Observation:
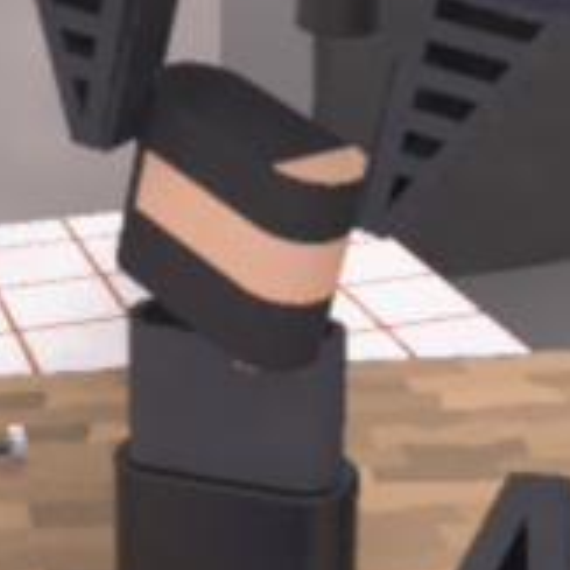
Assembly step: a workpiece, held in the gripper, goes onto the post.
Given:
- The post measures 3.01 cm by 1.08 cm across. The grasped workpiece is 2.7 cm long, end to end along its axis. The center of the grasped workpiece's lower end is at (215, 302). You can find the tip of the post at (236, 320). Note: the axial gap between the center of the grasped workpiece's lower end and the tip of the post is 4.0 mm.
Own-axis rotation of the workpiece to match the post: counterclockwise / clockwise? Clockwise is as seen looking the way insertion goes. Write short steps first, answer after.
Across its lower end, its midline runs from (136, 241) to (302, 369)
Matched to the post, that would run from (99, 260) to (334, 345)
So it's rolled about 28° clockwise
Final answer: counterclockwise
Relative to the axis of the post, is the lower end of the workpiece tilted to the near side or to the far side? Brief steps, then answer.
If it were straight, the workpiece would be seen about 67° from end-on
It's seen about 59° from end-on
Its top leans 67 - 59 = 8° to the near side, so its lower end points to the far side
Final answer: far side
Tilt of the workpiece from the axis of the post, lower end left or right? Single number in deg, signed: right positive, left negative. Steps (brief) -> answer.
Lower end at (215, 302)
20 mm back along its center line: (245, 167)
If it were straight, that would be at (216, 156)
The difference has a component of 29.7 px right
At about 8.0 px/mm, that's 29.7 / 8.0 = 3.7 mm
Its top leans asin(3.7 / 20) = 11° that way, so its lower end points left
Final answer: -11
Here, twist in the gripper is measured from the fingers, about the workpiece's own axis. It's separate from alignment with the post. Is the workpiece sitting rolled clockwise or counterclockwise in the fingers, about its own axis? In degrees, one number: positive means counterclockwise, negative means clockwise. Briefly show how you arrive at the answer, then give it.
Across its lower end, its midline runs from (136, 241) to (302, 369)
Square in the fingers, that would run from (99, 261) to (334, 345)
So it's rolled about 28° clockwise
Final answer: -28
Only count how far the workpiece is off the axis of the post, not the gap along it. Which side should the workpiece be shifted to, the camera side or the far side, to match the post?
The far side, 3.5 mm.
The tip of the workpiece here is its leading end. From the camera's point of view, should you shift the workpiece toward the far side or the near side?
The far side
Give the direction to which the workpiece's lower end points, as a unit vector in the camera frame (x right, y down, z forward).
[-0.23, 0.89, 0.39]
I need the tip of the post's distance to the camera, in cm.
21.0 cm
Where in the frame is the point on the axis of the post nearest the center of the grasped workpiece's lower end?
(237, 292)
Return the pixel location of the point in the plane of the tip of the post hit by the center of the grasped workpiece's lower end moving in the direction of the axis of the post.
(215, 331)
